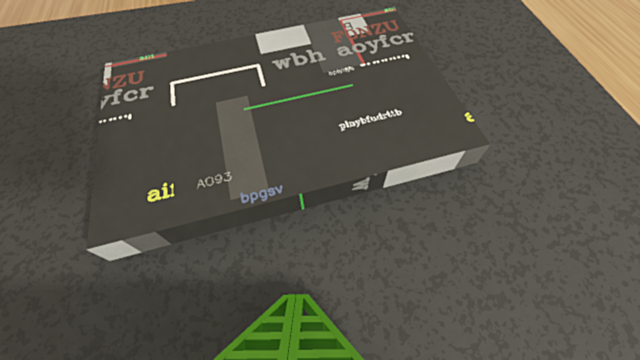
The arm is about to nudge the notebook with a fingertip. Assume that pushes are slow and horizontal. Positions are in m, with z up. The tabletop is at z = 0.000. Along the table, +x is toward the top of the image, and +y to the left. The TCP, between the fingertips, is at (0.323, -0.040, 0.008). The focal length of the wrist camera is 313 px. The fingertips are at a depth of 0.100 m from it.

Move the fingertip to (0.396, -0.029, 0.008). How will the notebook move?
It slides along with almost no turn.
